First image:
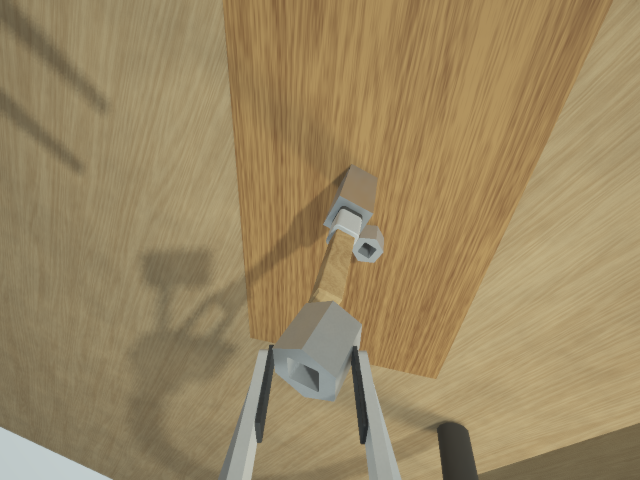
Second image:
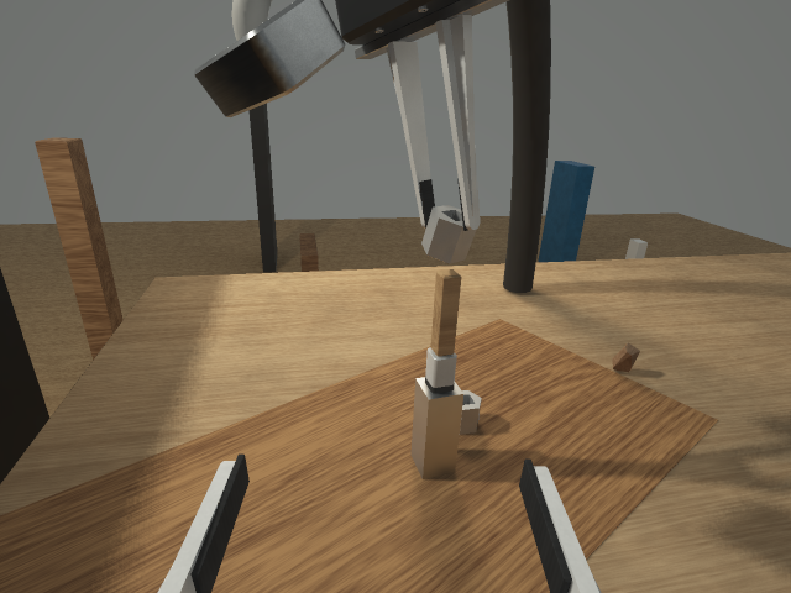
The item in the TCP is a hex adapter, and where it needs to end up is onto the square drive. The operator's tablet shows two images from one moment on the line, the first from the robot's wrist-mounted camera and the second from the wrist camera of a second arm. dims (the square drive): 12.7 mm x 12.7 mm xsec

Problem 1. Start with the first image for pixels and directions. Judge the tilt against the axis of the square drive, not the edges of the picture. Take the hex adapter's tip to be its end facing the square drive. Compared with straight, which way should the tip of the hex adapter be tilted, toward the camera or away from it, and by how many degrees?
Away from the camera, 4.4°
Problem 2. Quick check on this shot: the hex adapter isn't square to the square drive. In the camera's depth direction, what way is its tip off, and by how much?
Toward the camera, 4.4°
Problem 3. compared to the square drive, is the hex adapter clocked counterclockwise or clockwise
counterclockwise
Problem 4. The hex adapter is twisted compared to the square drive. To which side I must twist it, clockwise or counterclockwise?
Clockwise
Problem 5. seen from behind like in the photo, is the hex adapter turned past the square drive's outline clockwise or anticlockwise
anticlockwise
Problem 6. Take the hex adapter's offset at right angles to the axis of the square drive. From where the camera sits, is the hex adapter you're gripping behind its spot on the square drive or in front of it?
In front
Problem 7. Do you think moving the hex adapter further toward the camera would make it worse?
Yes
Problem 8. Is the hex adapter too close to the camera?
Yes.
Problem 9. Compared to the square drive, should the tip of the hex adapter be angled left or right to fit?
Left.
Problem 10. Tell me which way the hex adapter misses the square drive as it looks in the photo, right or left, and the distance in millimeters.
Right, 6 millimeters
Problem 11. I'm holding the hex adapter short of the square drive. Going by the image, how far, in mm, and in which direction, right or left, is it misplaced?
6 mm, right
